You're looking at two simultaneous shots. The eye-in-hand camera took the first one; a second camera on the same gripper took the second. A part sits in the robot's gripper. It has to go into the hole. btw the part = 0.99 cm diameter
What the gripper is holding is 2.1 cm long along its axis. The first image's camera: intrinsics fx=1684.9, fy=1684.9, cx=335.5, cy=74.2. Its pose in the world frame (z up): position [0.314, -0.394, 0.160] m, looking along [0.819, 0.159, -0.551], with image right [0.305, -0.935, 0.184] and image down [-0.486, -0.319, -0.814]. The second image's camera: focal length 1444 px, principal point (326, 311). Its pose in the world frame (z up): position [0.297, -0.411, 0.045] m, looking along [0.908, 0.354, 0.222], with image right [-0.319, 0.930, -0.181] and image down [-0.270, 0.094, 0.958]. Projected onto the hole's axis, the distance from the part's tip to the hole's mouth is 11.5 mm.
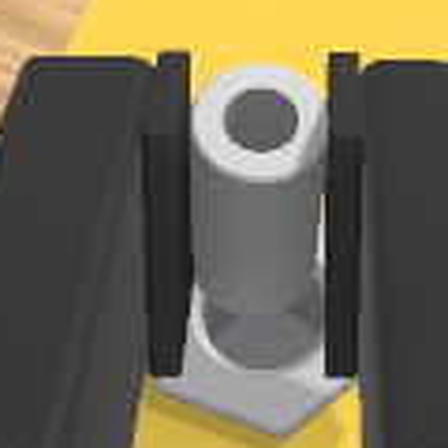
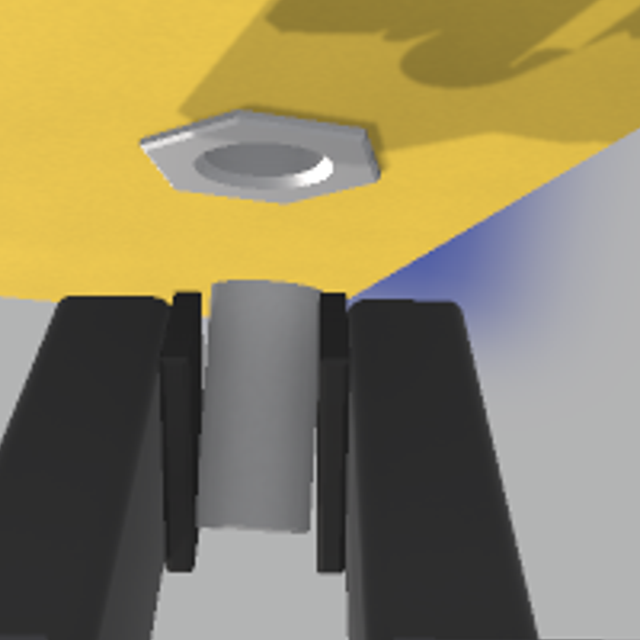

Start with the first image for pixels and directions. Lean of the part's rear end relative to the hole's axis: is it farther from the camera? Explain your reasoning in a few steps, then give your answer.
Tip at (253, 260)
20 mm back along its center line: (260, 126)
If it were straight, that would be at (246, 146)
The difference has a component of 20.5 px farther from the camera
At about 12.8 px/mm, that's 20.5 / 12.8 = 1.6 mm
Its rear end leans asin(1.6 / 20) = 5° that way, so its tip points closer to the camera
Answer: yes

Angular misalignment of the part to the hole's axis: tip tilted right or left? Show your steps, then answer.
Tip at (253, 260)
20 mm back along its center line: (260, 126)
If it were straight, that would be at (246, 146)
The difference has a component of 15.4 px right
At about 14.39 px/mm, that's 15.4 / 14.39 = 1.1 mm
Its rear end leans asin(1.1 / 20) = 3° that way, so its tip points left
Answer: left
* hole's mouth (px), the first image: (263, 306)
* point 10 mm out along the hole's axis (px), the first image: (261, 261)
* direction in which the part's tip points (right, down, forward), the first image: [-0.07, 0.56, 0.83]
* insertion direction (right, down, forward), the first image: [-0.02, 0.49, 0.87]
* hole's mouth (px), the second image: (263, 167)
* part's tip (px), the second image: (267, 290)
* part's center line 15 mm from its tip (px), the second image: (256, 462)
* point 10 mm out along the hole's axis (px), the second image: (261, 274)
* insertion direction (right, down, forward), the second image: [0.01, -0.97, 0.23]
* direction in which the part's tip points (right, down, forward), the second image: [0.06, -0.99, 0.15]
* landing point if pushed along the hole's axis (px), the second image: (269, 165)
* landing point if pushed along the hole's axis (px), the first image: (256, 312)
